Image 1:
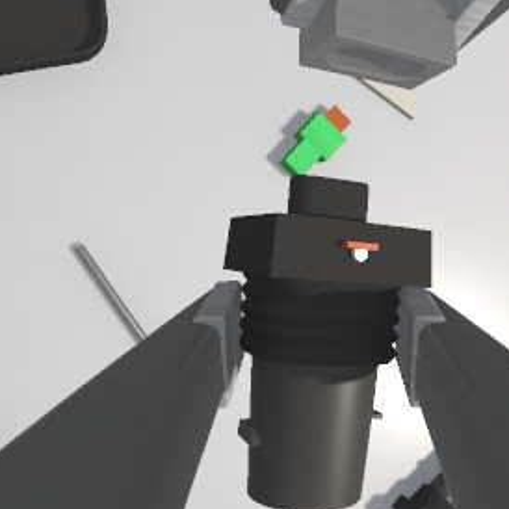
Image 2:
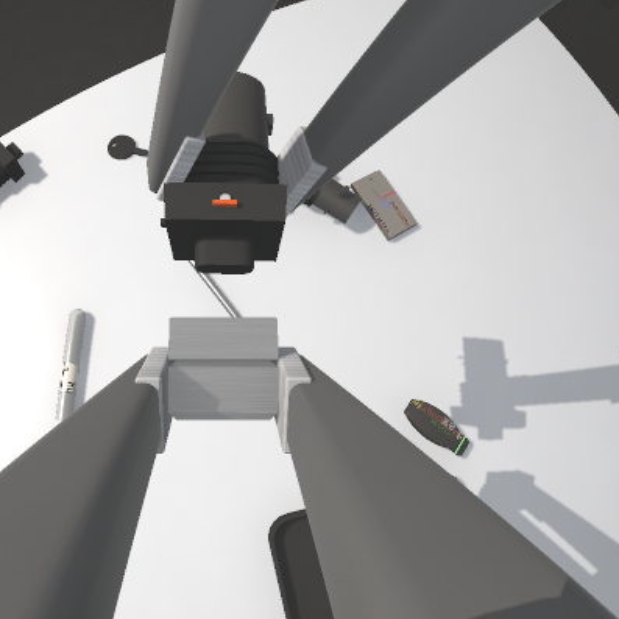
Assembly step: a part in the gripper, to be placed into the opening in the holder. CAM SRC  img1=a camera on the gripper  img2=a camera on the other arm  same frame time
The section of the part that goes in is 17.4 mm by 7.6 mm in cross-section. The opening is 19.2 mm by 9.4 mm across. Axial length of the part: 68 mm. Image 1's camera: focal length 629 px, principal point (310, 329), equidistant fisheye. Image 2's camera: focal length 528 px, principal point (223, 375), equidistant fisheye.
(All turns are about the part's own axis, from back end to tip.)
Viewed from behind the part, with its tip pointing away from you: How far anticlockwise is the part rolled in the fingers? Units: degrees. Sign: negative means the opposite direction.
-24.7

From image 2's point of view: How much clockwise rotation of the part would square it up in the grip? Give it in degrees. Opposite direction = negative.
24.7
